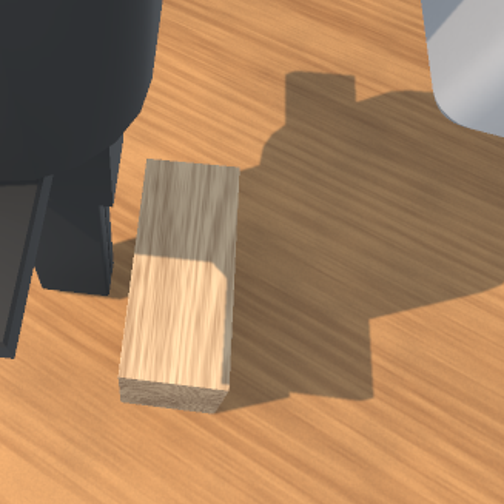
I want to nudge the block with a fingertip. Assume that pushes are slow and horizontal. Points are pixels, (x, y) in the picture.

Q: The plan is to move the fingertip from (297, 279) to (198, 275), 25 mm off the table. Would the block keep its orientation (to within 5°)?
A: Yes
